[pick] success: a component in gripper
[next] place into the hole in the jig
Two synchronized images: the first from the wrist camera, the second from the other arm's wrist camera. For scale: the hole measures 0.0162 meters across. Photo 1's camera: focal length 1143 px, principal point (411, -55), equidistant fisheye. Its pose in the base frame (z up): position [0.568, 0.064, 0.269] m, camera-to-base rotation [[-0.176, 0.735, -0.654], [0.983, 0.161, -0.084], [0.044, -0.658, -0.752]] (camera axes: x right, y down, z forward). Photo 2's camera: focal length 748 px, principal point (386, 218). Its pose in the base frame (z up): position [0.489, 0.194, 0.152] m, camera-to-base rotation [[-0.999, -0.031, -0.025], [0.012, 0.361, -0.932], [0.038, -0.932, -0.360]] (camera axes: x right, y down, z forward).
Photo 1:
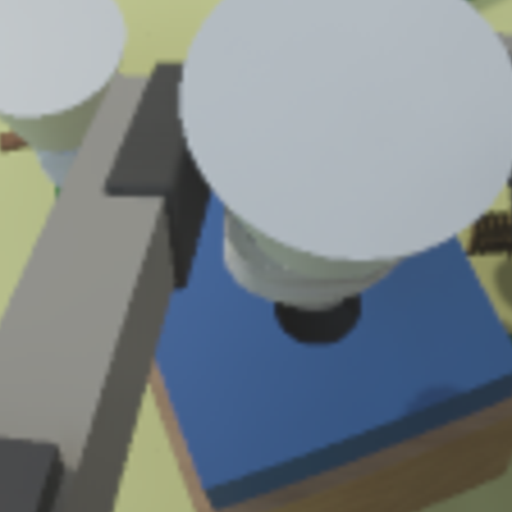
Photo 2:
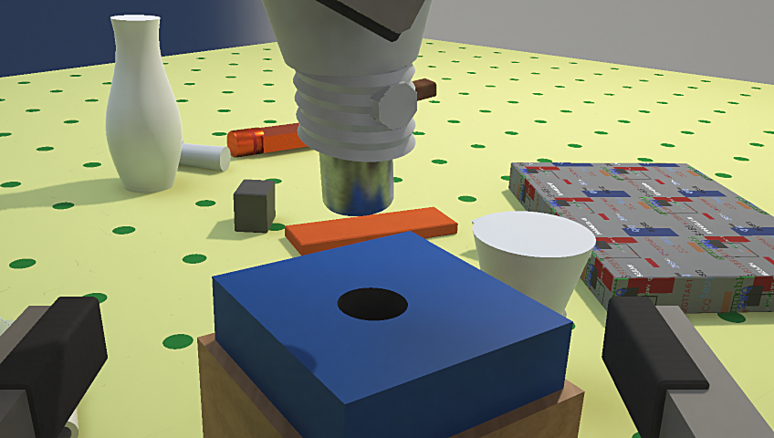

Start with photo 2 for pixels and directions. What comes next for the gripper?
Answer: Tilt the component's upper end 4 degrees right and 7 degrees to the far side, pivoting on its bottom. Shift the component 3.8 mm right and 0.6 mm to the far side. Then push it straight in.

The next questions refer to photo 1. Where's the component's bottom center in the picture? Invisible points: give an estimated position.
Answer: (312, 267)

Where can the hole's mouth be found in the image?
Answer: (317, 305)

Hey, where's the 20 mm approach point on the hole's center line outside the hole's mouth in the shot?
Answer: (314, 259)

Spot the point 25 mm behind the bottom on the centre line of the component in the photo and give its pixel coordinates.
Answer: (326, 209)

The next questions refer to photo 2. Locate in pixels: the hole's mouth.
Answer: (372, 303)

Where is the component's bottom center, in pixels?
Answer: (358, 200)

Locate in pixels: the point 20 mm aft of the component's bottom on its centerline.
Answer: (354, 112)

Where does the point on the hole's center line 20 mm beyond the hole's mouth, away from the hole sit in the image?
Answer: (375, 222)

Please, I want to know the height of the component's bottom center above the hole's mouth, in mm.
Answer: 25.1 mm

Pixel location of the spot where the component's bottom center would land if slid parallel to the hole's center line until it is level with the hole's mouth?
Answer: (355, 304)

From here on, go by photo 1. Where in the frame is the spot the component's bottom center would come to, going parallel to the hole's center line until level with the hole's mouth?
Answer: (316, 324)

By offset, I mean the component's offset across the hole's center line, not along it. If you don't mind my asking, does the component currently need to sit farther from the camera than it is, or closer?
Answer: farther

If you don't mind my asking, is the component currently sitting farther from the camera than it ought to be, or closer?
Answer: closer
